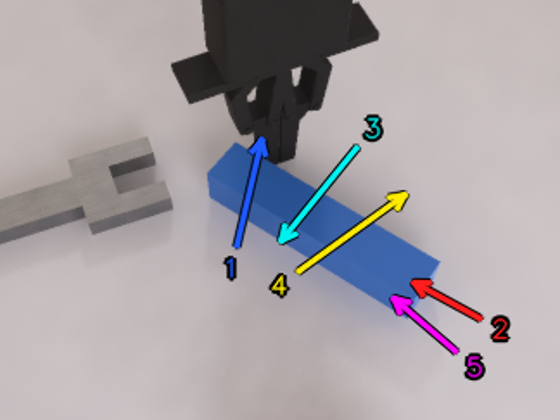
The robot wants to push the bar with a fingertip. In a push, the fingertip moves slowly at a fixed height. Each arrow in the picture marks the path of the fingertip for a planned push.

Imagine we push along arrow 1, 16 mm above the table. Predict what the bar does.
It slides, and turns clockwise by about 30° (seen from above).
